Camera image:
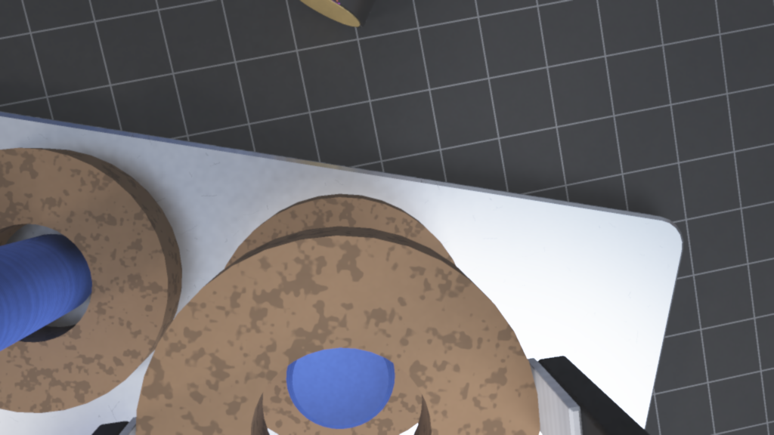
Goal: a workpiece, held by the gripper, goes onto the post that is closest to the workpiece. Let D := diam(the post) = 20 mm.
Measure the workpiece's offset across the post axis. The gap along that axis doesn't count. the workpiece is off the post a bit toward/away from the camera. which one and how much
away, 2 mm
